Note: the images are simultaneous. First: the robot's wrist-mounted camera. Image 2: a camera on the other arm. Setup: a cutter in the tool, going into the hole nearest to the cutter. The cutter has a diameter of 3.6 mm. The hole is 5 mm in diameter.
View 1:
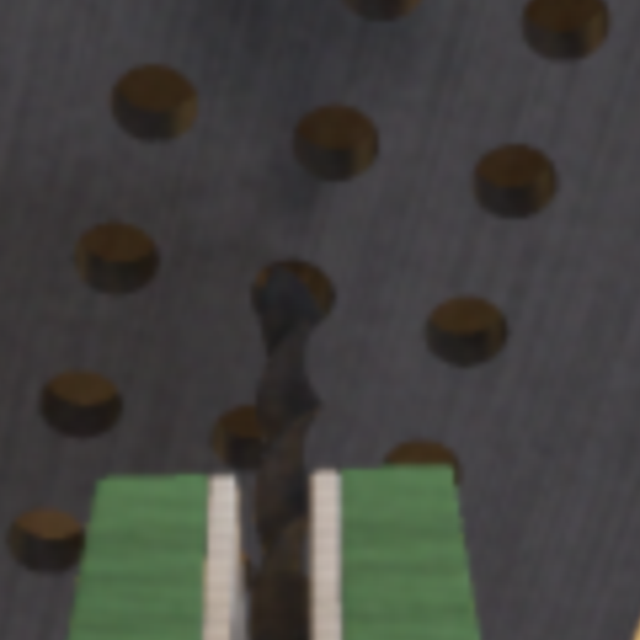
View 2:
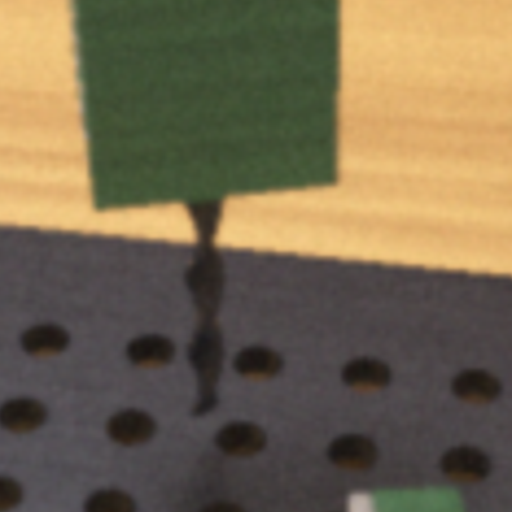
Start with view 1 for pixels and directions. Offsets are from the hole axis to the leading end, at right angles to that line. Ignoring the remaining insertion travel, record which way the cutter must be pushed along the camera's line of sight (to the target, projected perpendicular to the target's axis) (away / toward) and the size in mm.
Away, 3 mm
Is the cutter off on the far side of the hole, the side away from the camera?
No
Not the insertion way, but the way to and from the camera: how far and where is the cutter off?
3 mm too close to the camera
